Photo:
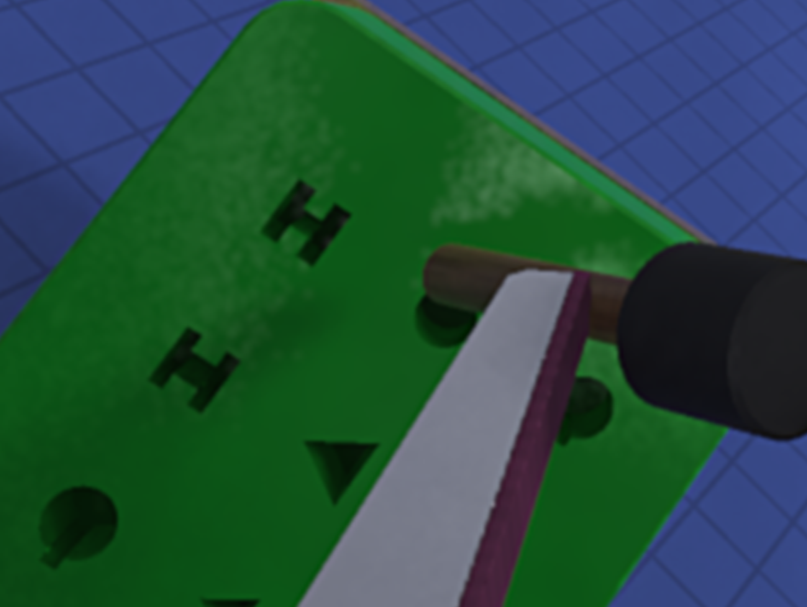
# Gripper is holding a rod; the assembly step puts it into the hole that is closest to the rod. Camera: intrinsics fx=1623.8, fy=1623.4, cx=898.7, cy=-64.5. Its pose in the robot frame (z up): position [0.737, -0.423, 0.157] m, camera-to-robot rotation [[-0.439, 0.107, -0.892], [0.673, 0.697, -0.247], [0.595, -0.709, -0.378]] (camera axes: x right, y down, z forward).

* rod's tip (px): (448, 273)
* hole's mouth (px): (446, 316)
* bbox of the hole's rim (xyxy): [413, 285, 478, 348]
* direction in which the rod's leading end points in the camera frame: [-0.73, 0.02, 0.68]
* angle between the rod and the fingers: 56.5 degrees
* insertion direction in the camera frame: [-0.22, 0.06, 0.97]
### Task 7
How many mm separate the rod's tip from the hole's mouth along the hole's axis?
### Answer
Can't tell exactly when looking along the axis: probably 0 to 13 mm. A look from the side would settle it.
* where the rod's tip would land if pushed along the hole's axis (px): (453, 259)
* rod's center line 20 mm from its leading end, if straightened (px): (436, 310)
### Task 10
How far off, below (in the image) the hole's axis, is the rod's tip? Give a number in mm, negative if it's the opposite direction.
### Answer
-5.2
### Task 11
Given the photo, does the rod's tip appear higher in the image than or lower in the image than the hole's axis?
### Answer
higher
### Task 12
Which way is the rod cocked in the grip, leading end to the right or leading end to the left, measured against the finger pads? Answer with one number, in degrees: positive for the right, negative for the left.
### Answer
-48.2
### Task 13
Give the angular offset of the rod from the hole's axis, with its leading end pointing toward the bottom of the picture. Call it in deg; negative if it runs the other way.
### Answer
-1.3
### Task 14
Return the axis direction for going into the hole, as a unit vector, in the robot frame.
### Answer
[-0.76, -0.35, -0.55]
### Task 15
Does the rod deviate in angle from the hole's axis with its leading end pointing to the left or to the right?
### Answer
left
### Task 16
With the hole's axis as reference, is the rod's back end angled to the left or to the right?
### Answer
right
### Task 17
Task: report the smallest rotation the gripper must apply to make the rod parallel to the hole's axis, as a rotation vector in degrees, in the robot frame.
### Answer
[7, 24, -24]
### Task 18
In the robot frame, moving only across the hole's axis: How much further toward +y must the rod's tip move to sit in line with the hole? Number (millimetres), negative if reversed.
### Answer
3.4
